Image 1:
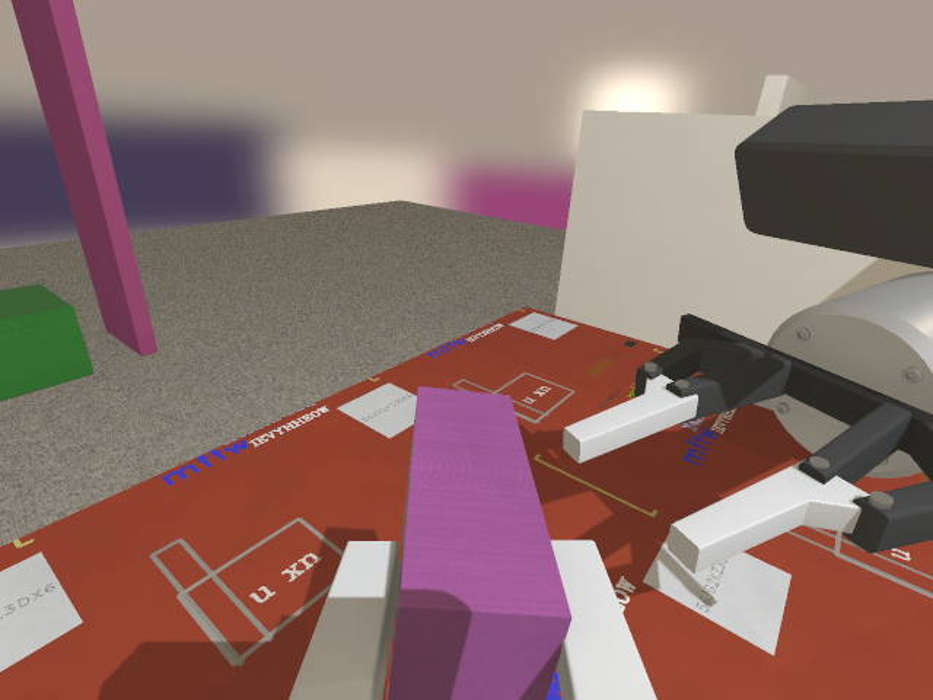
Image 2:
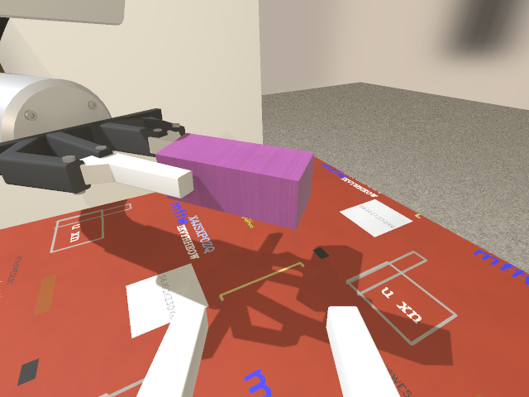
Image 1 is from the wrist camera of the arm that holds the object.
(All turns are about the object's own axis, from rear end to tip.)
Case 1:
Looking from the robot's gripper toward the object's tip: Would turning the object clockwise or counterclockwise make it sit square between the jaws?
Counterclockwise
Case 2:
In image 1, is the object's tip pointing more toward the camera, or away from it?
Away
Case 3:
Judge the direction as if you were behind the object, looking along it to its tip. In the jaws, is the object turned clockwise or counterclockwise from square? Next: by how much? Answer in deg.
9° clockwise
